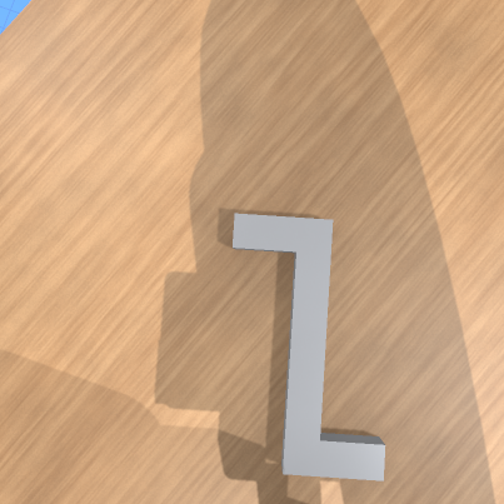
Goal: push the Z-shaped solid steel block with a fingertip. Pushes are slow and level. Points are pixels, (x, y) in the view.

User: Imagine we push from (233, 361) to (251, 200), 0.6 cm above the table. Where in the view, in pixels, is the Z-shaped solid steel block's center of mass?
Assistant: (306, 343)

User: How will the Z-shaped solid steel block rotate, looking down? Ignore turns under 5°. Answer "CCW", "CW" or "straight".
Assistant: CW
